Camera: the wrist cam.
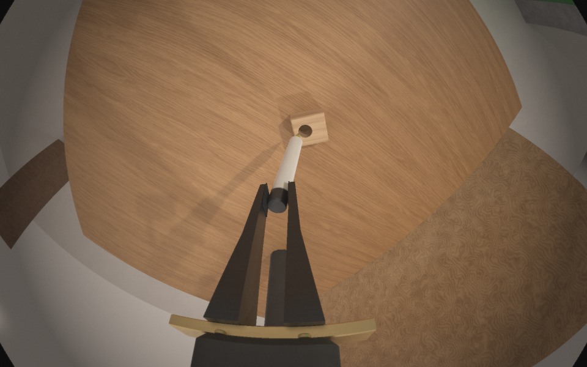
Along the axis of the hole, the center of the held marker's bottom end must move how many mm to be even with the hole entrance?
Unclear at this size: probably 0 to 24 mm. A closer look would settle it.
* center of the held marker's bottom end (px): (298, 133)
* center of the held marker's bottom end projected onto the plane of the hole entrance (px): (298, 131)

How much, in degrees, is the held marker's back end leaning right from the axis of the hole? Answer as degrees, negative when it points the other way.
-8

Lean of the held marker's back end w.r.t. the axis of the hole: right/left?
left
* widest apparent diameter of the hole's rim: 14 px
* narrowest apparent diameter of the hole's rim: 13 px

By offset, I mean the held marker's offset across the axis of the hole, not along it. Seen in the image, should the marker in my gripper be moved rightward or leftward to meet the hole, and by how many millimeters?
Rightward, 9 mm

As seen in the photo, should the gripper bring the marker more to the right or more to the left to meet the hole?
It should bring it more to the right.
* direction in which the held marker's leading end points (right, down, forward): [0.14, -0.58, 0.80]
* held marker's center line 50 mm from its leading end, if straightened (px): (299, 150)
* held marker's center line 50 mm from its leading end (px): (293, 151)
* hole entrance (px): (305, 131)
